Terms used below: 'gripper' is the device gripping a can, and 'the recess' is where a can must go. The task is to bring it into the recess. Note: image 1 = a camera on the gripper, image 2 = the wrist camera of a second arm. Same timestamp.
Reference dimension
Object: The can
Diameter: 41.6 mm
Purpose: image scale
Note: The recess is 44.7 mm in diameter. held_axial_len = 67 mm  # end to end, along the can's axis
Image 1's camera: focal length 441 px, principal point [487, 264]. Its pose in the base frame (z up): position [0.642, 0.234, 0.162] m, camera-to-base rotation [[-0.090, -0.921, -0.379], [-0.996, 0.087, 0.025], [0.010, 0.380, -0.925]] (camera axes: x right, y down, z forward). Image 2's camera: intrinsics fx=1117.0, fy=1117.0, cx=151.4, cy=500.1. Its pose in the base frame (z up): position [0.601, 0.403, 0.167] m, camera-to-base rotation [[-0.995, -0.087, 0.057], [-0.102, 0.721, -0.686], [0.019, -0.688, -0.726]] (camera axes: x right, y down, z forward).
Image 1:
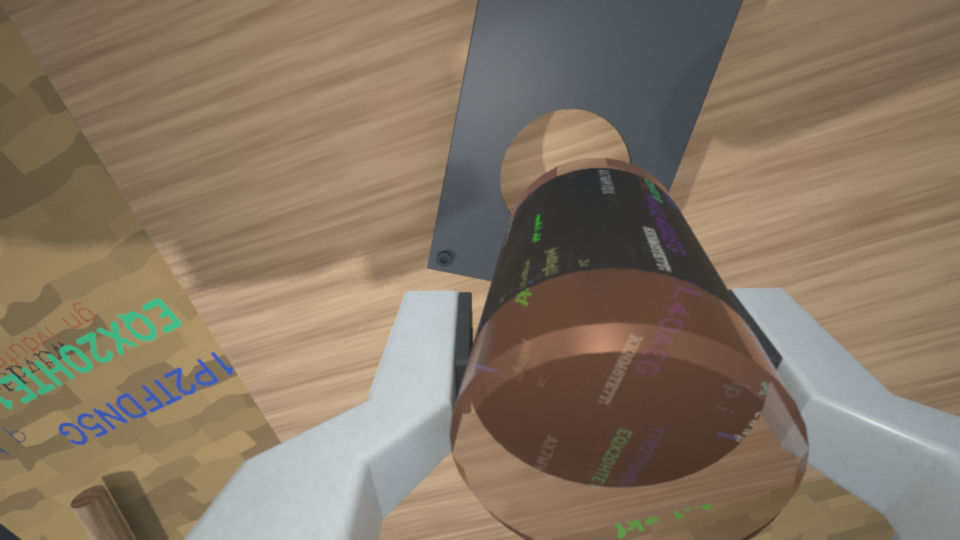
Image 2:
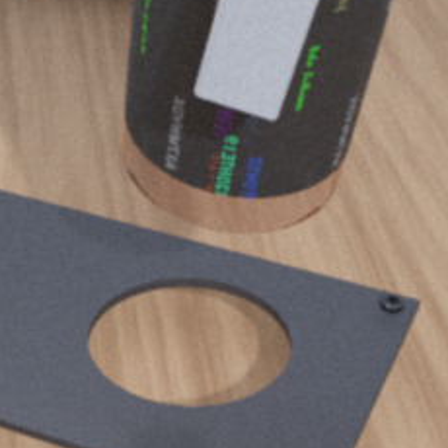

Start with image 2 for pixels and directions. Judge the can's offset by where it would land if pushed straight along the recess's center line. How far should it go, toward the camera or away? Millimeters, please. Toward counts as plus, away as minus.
-1.7 mm

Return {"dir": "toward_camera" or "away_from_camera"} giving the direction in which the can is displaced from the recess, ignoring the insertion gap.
{"dir": "toward_camera"}

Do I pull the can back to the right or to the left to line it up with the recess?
left

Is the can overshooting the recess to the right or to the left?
right

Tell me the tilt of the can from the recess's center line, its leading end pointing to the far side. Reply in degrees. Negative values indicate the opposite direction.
10.3

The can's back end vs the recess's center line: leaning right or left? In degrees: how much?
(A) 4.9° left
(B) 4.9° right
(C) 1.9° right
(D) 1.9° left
B
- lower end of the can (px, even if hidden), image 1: [590, 237]
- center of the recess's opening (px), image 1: [566, 179]
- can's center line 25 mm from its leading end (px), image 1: [596, 289]
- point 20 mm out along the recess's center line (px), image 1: [578, 192]
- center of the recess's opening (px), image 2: [189, 337]
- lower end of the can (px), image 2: [229, 163]
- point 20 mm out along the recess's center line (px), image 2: [193, 260]
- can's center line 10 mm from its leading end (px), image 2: [238, 119]
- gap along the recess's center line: 43.6 mm
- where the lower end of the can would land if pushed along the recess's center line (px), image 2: [215, 344]
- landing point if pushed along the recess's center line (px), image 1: [562, 196]
